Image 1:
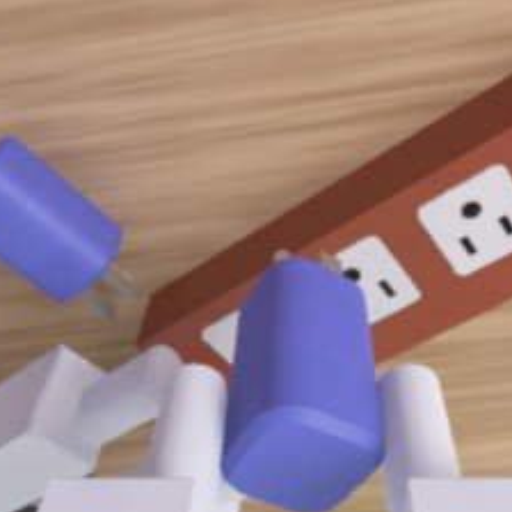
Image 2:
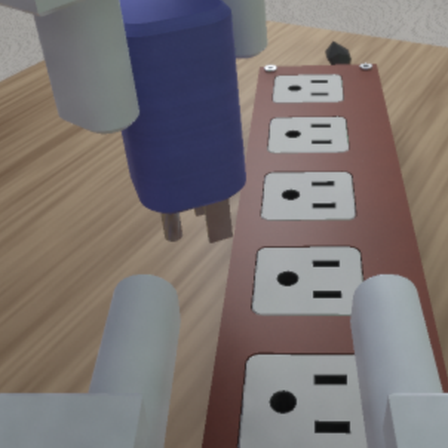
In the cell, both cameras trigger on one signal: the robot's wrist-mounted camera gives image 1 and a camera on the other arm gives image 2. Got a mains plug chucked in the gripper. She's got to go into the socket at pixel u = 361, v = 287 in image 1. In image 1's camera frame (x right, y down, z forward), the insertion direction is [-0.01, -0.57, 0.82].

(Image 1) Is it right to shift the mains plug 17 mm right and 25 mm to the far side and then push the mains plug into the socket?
Not yet. Turn the mains plug 24.7° clockwise, as seen from its tail end. Then make that move, and slide it straight in.
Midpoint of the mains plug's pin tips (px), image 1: (301, 265)
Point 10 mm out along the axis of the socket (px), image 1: (364, 308)
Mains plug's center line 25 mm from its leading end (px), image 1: (301, 328)
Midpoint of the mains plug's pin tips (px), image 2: (195, 231)
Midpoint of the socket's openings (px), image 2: (308, 278)
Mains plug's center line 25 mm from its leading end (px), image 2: (183, 151)
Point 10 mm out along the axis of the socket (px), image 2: (307, 251)
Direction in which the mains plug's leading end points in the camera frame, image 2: [0.06, 0.85, 0.52]
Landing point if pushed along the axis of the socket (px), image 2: (202, 284)
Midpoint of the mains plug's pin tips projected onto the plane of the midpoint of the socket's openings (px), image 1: (300, 226)
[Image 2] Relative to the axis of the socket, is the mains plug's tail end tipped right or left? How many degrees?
0.6° left
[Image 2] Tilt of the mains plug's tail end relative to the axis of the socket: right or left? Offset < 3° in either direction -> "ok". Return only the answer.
ok
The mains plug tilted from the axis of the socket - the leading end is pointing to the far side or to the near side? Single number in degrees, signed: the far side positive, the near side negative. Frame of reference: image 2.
0.4
